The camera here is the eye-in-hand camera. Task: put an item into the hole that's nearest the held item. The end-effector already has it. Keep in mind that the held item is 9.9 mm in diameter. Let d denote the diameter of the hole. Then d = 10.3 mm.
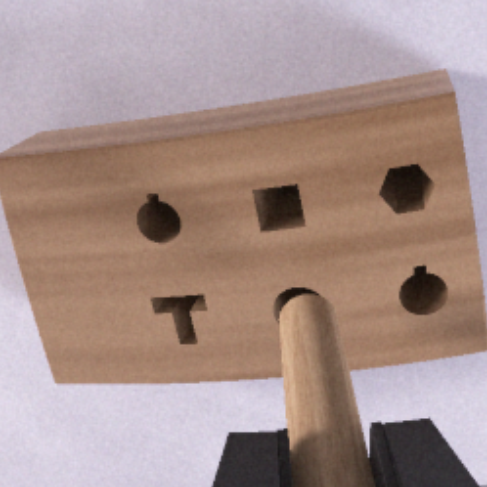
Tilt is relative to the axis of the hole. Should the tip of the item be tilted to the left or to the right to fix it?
The tip should be tilted to the right.
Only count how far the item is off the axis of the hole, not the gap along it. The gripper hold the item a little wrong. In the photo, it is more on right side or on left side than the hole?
Right side
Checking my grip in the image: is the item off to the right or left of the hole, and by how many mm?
Right, 1.6 mm
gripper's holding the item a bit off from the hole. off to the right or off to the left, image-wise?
to the right
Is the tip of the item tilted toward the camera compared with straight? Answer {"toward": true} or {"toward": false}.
{"toward": false}
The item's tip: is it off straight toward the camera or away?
Away, by 2°.
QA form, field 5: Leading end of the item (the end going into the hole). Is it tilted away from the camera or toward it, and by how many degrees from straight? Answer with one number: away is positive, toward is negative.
2°
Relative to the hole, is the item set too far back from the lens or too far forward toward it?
Too far forward toward the lens, 4.8 mm.
